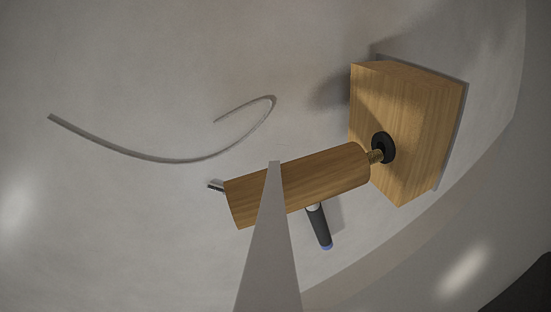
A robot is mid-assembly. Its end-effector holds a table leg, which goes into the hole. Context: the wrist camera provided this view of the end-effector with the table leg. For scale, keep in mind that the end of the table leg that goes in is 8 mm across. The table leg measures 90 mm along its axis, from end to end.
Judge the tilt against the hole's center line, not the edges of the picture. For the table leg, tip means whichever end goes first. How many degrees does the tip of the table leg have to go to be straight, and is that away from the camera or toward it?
3°, away from the camera

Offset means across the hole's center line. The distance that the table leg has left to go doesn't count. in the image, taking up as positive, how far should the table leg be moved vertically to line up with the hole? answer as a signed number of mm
+3.3 mm

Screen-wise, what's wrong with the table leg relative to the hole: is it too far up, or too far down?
It's too far down on the screen.

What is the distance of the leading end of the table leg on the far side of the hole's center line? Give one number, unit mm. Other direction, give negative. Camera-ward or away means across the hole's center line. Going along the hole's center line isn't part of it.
2.7

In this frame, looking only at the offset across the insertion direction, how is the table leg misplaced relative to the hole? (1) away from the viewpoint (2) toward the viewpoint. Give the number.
1

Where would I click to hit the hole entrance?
(380, 148)

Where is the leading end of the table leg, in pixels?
(379, 154)

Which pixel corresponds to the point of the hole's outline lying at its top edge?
(378, 141)

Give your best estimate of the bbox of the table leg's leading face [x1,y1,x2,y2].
[375, 148, 383, 160]

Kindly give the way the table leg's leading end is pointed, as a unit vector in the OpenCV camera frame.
[0.94, -0.29, 0.18]

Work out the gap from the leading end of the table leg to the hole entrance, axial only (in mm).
0.3

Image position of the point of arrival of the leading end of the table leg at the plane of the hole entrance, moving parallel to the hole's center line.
(380, 154)
